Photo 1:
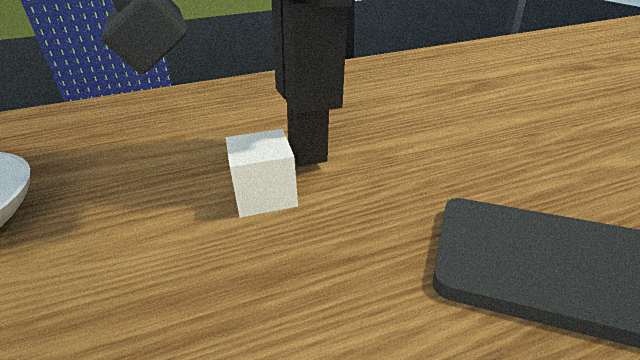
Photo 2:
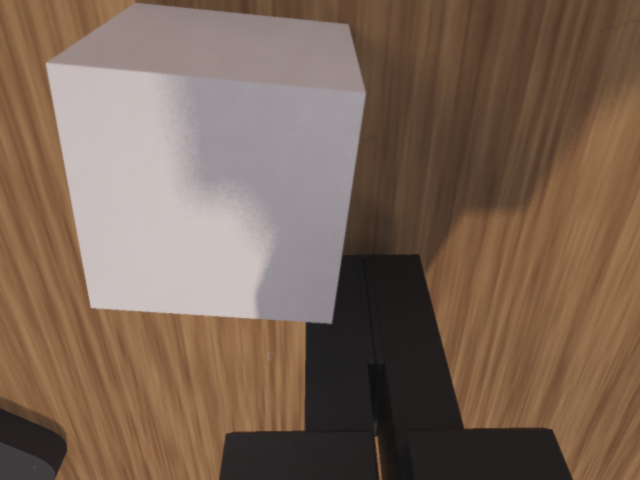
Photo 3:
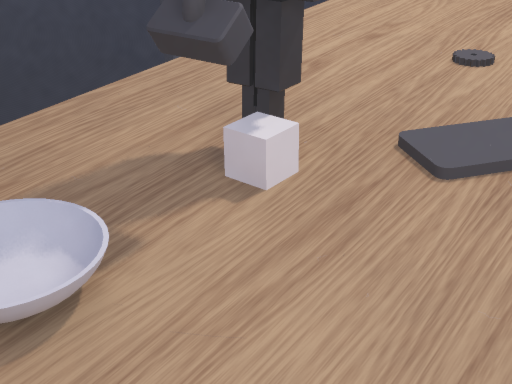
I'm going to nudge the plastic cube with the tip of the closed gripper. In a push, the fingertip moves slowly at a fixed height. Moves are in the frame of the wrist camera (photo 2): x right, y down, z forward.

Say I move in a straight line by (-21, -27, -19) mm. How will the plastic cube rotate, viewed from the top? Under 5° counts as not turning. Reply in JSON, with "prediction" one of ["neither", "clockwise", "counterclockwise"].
{"prediction": "counterclockwise"}

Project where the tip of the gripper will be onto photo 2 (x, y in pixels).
(259, 160)
